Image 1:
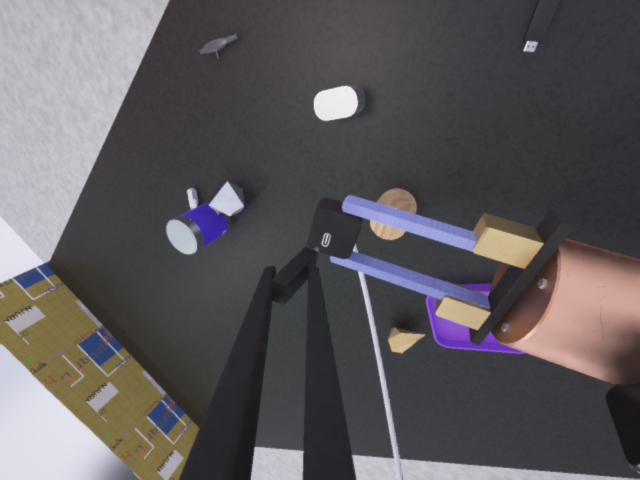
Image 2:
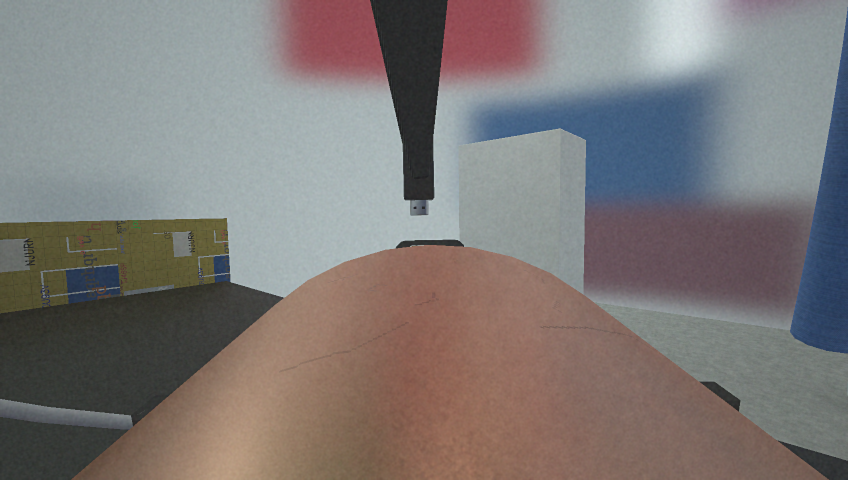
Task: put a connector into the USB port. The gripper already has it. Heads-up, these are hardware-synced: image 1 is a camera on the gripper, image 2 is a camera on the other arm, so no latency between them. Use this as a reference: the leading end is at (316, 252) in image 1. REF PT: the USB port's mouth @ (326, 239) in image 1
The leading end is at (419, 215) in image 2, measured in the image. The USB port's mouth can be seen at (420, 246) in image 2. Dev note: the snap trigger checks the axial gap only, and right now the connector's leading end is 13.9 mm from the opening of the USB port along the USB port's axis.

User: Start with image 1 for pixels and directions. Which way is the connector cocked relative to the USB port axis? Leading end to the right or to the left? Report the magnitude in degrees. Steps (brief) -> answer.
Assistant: Leading end at (316, 252)
30 mm back along its center line: (288, 281)
If it were straight, that would be at (305, 288)
The difference has a component of 17.8 px to the left
At about 2.03 px/mm, that's 17.8 / 2.03 = 8.8 mm
Its back end leans asin(8.8 / 30) = 17° that way, so its leading end points to the right
Answer: Right, 17°
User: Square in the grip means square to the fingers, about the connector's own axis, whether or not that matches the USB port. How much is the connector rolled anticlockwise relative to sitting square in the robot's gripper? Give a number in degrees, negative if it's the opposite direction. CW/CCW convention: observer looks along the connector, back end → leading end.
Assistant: -7
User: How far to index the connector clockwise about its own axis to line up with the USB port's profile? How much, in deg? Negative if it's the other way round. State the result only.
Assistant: 6
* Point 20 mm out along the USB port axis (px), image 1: (320, 259)
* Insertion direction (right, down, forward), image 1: [0.18, -0.56, 0.81]
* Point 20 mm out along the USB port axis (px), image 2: (418, 203)
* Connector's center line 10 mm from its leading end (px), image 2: (418, 193)
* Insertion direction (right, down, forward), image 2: [0.04, 0.95, 0.32]
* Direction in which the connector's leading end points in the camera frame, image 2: [0.02, 1.00, 0.03]
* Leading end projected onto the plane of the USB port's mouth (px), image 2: (420, 244)
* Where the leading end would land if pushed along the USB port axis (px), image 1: (320, 238)
